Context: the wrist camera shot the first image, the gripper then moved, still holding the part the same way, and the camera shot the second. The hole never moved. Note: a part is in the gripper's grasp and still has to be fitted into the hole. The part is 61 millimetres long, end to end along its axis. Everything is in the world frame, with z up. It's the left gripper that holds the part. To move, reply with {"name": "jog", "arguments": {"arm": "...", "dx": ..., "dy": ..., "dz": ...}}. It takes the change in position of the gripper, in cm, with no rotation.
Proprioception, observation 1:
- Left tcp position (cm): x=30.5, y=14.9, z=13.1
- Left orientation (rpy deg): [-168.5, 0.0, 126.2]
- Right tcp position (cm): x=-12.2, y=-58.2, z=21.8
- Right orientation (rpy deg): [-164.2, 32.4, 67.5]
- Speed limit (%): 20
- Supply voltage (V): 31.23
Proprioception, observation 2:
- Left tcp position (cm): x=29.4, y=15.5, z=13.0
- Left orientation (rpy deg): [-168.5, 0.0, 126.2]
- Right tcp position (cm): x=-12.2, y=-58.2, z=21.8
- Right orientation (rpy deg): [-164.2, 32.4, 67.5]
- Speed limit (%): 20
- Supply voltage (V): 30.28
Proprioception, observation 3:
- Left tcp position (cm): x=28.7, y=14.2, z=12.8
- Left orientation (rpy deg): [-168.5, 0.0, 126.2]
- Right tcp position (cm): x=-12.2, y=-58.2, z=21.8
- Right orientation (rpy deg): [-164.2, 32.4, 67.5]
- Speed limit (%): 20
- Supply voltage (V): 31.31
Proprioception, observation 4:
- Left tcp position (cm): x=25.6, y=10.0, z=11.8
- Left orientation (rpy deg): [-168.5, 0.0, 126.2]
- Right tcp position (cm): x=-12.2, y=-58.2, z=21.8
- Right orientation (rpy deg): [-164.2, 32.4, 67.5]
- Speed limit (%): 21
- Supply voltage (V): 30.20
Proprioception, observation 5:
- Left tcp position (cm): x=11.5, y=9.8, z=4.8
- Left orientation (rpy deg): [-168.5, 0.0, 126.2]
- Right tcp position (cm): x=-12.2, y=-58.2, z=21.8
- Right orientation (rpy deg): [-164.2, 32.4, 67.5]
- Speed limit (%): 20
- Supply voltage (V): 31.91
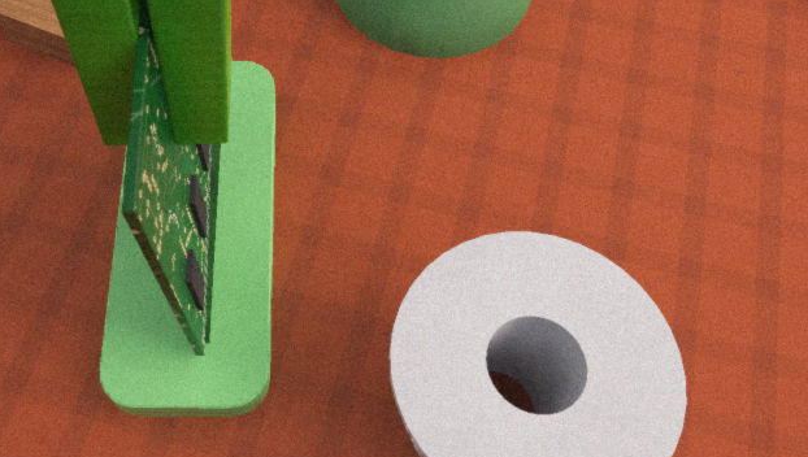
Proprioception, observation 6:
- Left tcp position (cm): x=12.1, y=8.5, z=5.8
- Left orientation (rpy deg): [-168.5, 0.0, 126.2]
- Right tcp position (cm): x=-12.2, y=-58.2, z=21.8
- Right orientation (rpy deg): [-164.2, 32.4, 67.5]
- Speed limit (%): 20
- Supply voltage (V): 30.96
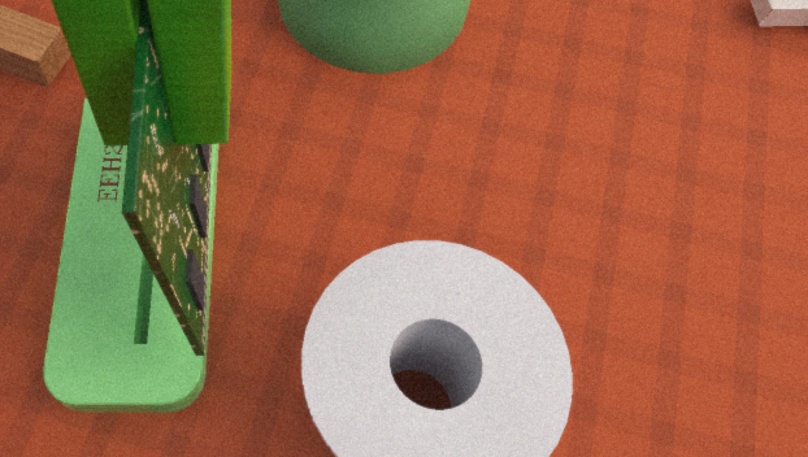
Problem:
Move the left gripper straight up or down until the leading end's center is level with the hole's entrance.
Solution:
{"name": "jog", "arguments": {"arm": "left", "dx": 0.0, "dy": 0.0, "dz": -1.2}}
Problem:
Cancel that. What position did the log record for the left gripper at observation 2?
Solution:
x=29.4, y=15.5, z=13.0
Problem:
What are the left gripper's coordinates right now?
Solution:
x=12.1, y=8.5, z=5.8
